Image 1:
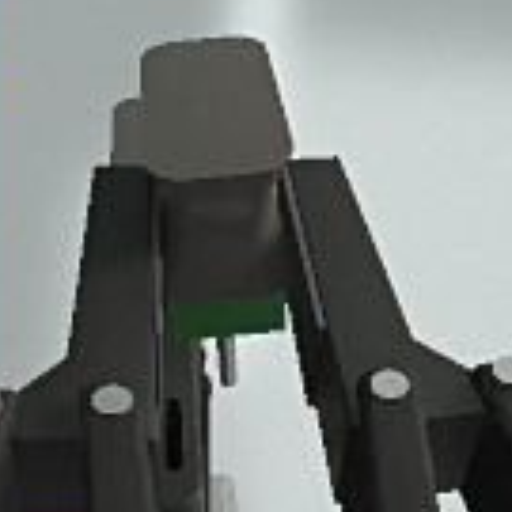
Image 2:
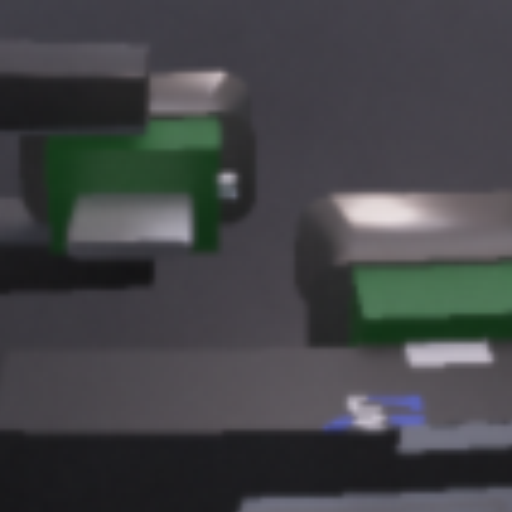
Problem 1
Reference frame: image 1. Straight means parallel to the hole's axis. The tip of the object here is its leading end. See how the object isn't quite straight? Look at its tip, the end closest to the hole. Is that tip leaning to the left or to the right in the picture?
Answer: Right
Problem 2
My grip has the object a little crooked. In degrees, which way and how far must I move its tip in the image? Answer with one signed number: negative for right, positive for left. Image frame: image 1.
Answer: 2°
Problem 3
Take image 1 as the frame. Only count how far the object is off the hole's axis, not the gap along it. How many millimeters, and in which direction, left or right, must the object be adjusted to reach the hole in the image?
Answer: 9.9 mm, left
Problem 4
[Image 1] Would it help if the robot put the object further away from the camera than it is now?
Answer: No
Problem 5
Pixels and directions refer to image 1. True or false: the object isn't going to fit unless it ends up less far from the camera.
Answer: True
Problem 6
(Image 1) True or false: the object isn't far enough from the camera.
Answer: False
